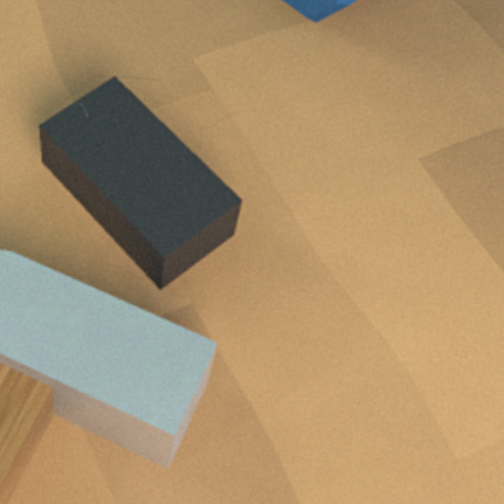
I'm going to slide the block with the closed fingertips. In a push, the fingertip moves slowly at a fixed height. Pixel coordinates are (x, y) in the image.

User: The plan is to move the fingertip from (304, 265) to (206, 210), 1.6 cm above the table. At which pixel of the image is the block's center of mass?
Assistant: (137, 180)

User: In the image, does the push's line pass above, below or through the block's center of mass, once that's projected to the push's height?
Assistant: Through it

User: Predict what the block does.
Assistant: It slides along with almost no turn.
